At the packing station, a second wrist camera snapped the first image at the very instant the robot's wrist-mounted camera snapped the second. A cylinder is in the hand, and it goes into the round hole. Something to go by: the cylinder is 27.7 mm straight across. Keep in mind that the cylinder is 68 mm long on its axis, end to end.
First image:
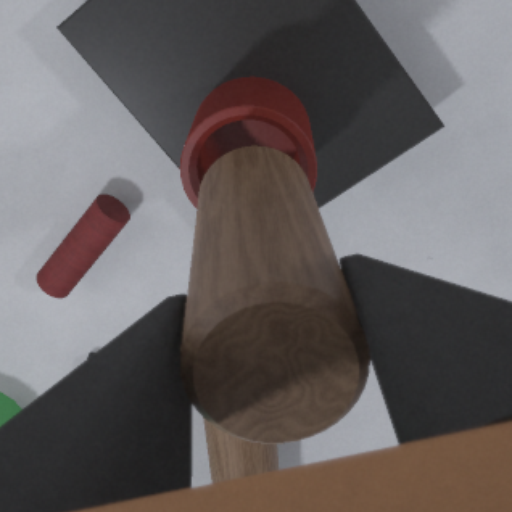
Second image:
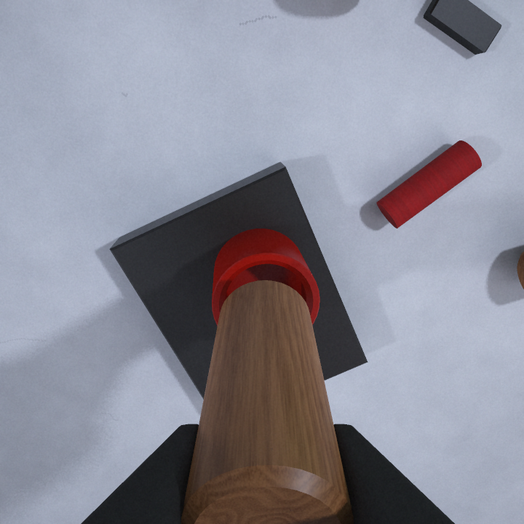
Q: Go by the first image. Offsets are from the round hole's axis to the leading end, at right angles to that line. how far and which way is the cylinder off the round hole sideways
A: 2.2 mm right
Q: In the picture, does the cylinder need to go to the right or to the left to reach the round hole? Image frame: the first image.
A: It needs to go to the left.
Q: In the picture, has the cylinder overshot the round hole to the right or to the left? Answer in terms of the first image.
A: It has overshot to the right.
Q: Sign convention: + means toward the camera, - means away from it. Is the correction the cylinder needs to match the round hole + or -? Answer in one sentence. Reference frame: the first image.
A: The correction is +.
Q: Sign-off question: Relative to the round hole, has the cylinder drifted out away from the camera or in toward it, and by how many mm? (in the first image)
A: Out away from the camera, 1.1 mm
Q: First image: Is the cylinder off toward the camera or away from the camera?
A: away from the camera
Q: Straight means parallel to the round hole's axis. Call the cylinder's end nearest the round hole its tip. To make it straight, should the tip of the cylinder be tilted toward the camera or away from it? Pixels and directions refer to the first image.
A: The tip should be tilted 4° toward the camera.
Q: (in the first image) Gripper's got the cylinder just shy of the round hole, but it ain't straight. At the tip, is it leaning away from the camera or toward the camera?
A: Away
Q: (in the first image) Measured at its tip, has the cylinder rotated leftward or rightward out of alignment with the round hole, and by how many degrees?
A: Leftward, 4°
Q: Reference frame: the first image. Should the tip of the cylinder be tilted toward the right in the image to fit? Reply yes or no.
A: yes
